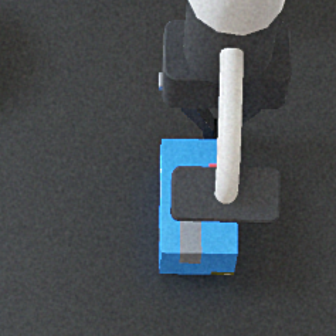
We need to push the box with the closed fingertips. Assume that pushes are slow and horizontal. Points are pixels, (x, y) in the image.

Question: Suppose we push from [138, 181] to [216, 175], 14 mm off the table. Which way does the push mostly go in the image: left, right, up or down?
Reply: right

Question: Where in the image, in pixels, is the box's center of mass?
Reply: [197, 206]

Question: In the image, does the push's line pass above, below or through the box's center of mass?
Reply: Above it

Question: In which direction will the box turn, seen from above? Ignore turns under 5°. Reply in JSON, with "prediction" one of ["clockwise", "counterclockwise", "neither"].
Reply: {"prediction": "clockwise"}
